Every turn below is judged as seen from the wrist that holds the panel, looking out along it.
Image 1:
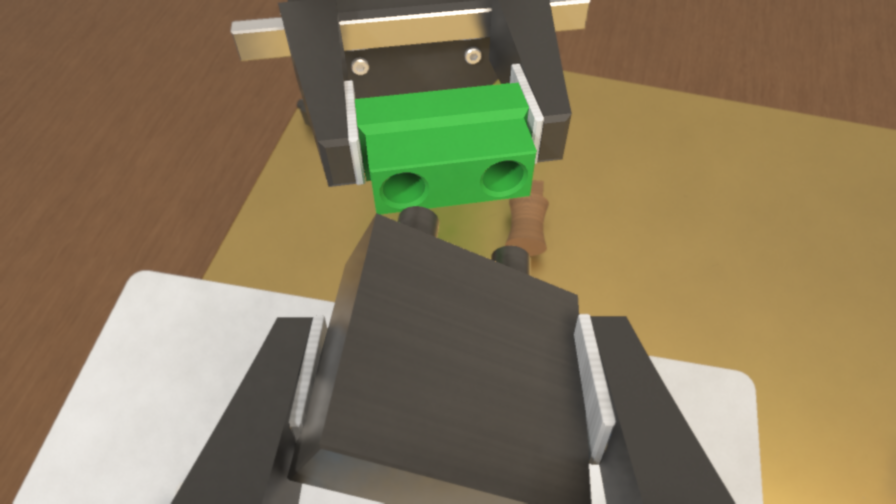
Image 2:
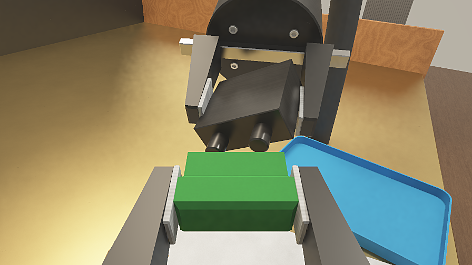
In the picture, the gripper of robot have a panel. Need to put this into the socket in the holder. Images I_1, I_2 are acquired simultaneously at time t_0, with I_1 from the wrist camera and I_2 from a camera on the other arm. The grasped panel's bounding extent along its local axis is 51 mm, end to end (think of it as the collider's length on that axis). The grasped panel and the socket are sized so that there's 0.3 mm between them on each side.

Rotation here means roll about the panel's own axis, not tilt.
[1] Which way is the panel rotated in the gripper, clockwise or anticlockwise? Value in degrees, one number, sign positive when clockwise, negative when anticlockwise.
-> +27
